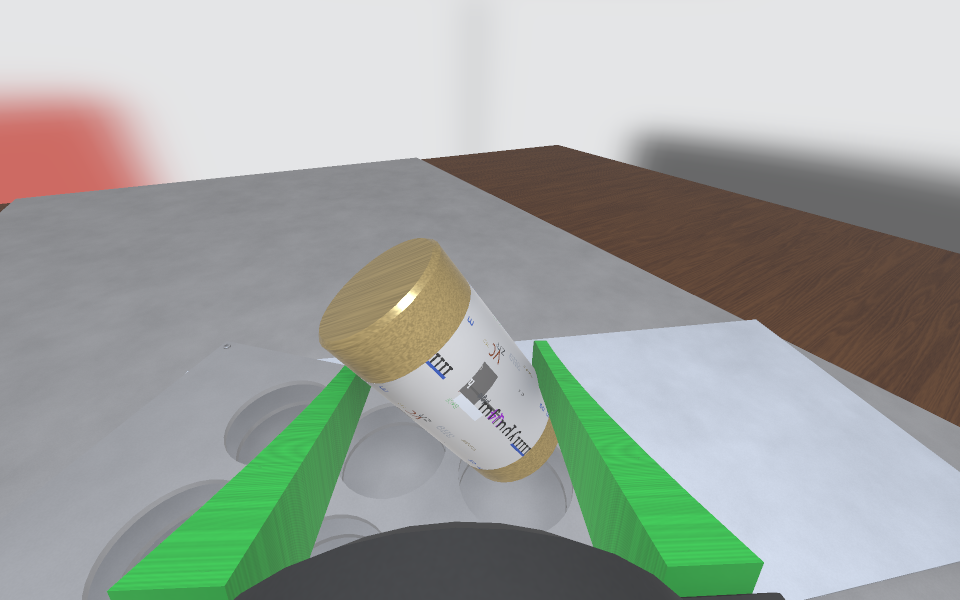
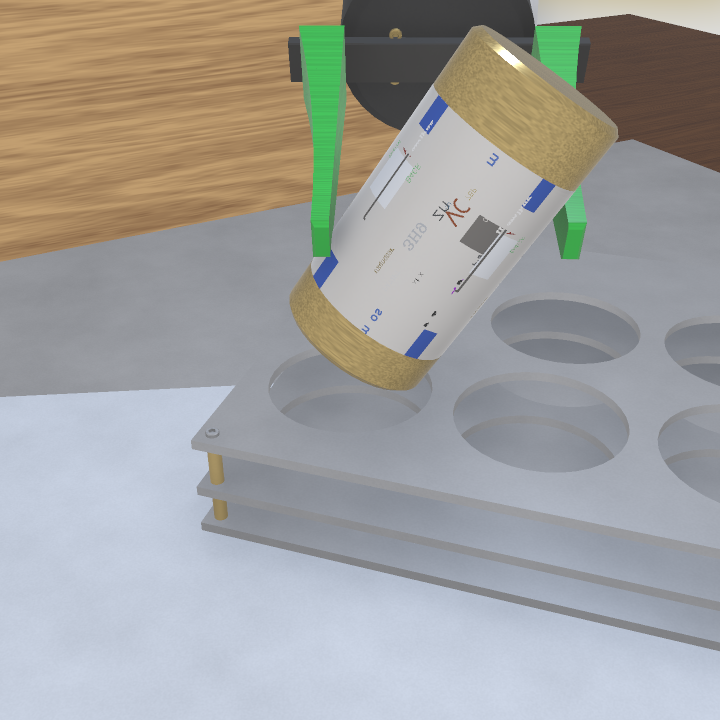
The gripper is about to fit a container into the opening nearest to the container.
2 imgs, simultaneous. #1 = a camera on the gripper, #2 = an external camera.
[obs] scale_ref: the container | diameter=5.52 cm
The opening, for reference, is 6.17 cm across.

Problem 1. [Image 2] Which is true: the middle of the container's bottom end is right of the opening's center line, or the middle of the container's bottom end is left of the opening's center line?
Right
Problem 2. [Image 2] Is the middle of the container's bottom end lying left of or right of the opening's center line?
Right
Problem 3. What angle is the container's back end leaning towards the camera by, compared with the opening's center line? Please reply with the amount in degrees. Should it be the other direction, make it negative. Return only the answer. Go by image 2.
-1
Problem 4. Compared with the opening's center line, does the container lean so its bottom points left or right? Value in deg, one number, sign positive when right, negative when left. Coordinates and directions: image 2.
-33
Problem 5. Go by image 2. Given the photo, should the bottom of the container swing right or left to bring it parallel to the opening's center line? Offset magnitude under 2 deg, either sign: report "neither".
Right
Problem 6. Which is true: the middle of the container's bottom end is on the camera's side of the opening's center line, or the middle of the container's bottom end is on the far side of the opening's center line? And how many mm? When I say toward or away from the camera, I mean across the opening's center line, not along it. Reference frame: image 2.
9.8 mm to the camera's side
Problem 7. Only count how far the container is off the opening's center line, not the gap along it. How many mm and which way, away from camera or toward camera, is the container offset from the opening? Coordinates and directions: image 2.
9.8 mm toward the camera.
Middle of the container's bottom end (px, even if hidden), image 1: [514, 428]
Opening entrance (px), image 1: [515, 473]
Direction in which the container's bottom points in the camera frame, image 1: [0.52, 0.67, 0.53]
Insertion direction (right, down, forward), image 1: [-0.04, 0.83, 0.56]
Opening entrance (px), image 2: [350, 384]
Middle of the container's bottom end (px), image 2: [353, 339]
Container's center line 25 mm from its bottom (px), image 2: [393, 285]
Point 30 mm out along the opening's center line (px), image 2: [349, 314]
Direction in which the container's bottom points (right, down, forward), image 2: [-0.55, 0.72, 0.42]
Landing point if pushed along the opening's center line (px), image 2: [353, 399]
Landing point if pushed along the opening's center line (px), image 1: [510, 457]
